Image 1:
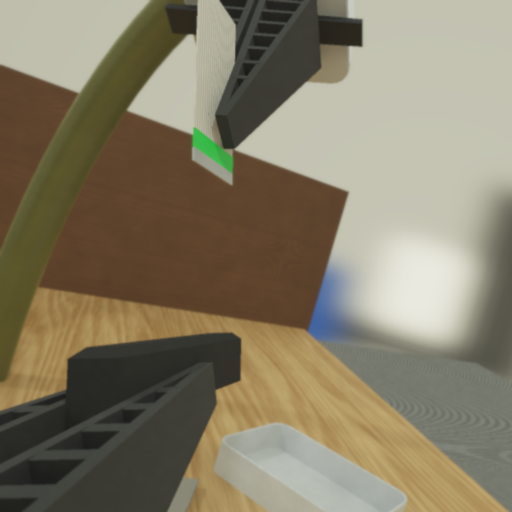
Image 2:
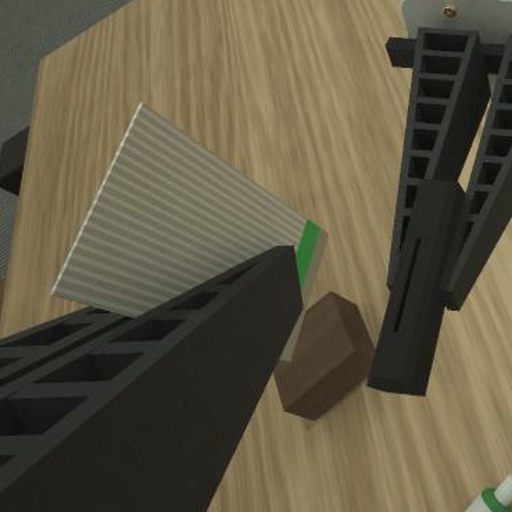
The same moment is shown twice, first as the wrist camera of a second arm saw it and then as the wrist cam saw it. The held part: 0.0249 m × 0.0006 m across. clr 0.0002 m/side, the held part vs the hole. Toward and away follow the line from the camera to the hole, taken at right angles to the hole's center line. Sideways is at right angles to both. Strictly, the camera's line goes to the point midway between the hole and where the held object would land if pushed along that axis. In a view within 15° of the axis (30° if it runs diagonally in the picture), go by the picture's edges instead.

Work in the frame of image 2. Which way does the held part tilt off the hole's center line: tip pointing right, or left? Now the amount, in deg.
0°
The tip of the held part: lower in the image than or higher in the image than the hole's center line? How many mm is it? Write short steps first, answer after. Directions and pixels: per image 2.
Tip at (309, 295), hole at (407, 283)
Gap along the axis ≈ 50.7 mm
Pushed straight in, it lands at (392, 340)
Its miss has a component of 57.6 px down in the image
Scale that way ≈ 3.89 px/mm
Offset = 57.6 / 3.89 = 14.8 mm
Final answer: Lower, 14.8 mm
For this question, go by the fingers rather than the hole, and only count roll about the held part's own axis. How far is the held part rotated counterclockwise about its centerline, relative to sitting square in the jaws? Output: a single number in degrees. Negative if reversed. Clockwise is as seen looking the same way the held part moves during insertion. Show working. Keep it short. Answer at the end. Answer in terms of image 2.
Across its tip, its midline runs from (289, 359) to (327, 235)
Square in the fingers, that would run from (297, 359) to (319, 235)
So it's rolled about 8° clockwise
Final answer: -8
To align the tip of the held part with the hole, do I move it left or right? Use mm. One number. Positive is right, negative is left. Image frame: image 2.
1.8
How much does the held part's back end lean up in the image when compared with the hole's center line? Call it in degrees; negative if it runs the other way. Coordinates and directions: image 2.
-1
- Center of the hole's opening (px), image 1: (183, 337)
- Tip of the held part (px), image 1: (213, 173)
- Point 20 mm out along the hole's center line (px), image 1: (185, 265)
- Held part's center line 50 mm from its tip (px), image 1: (218, 27)
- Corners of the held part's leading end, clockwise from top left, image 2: (325, 235), (328, 236), (291, 359), (288, 358)
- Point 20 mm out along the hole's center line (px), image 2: (382, 263)
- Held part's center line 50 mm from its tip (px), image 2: (147, 216)
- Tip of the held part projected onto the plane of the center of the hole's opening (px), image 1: (211, 334)
